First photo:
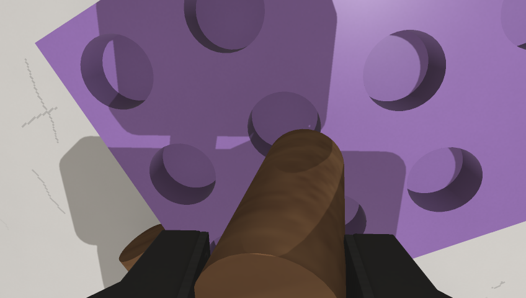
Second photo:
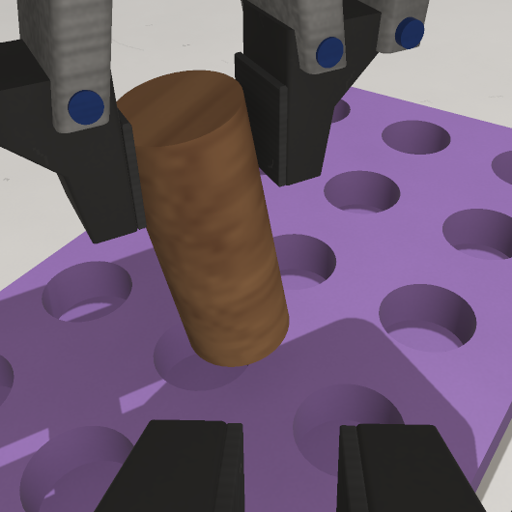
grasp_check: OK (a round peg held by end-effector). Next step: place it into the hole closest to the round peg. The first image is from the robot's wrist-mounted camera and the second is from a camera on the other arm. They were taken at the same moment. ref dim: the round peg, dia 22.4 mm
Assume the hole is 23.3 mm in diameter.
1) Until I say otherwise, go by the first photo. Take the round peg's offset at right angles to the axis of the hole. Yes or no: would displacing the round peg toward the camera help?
Yes
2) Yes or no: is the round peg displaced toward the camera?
No
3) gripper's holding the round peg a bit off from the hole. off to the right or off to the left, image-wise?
to the right
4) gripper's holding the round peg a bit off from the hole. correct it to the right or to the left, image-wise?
to the left
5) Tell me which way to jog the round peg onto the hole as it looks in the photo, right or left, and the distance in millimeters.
Left, 6 millimeters
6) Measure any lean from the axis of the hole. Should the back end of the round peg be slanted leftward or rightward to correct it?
It should be slanted rightward.
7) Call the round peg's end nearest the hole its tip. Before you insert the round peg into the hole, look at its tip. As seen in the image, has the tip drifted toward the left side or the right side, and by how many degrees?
The right side, 8 degrees
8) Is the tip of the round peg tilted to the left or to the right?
The tip is tilted to the right.
